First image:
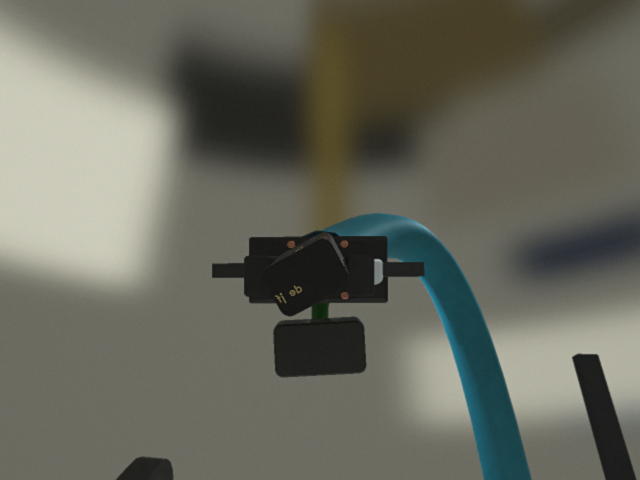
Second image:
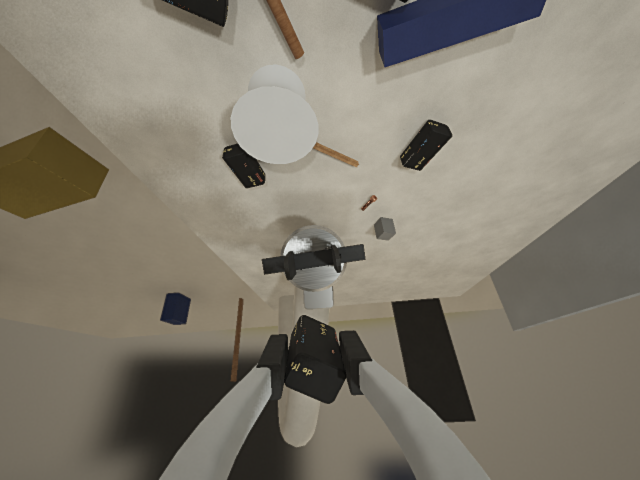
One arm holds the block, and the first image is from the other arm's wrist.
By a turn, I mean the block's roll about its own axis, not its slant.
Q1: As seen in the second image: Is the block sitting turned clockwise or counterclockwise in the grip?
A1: Clockwise
